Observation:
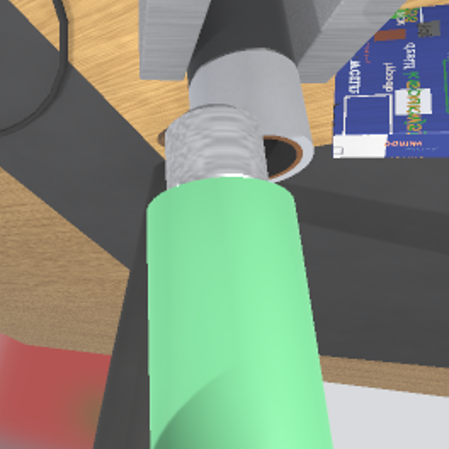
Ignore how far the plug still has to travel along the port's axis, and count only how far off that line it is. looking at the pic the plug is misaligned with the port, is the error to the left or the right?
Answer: to the left

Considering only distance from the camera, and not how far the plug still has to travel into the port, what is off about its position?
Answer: It is too close to the camera
